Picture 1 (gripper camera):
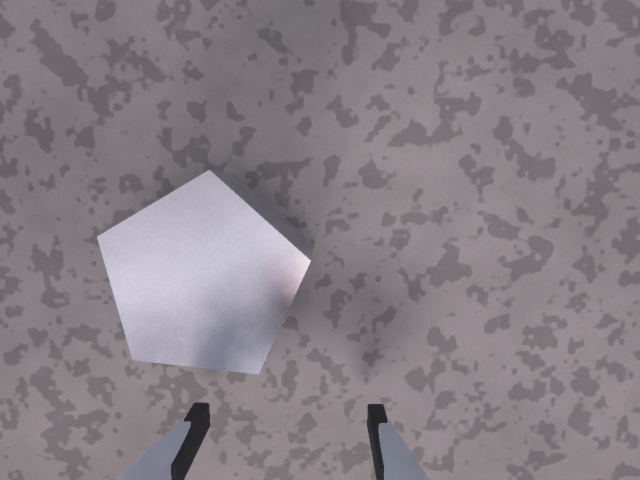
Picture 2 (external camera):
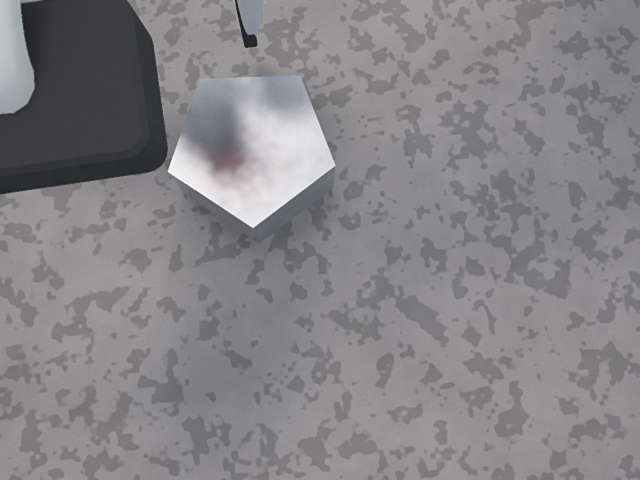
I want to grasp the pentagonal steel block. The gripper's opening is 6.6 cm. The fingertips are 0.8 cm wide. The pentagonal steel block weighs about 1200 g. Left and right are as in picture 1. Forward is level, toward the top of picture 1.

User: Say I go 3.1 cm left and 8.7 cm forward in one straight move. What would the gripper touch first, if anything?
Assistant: The pentagonal steel block
